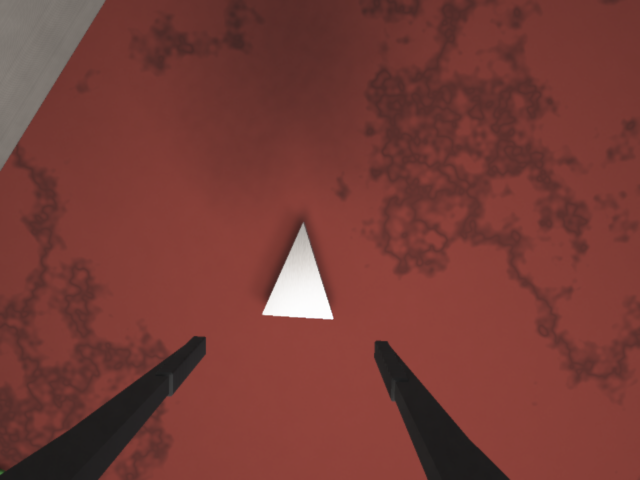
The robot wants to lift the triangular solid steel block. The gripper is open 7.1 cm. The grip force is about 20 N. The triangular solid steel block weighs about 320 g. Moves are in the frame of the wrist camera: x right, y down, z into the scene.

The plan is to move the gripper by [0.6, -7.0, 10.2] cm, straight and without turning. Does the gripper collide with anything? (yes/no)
no
